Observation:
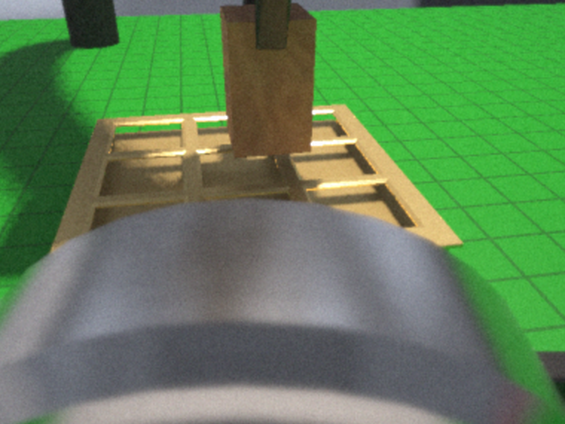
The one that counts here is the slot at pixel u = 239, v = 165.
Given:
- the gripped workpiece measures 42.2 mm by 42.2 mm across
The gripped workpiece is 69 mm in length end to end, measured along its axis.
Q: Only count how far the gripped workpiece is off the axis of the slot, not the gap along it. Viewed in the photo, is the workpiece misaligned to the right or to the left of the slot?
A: Right

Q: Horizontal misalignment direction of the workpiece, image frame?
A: right

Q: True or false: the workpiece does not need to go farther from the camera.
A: True

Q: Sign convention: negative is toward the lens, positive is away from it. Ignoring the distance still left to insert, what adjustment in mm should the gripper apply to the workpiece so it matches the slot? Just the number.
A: -11.0

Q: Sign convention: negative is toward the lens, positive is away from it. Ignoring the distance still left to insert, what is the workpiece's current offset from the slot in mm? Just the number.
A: 11.0
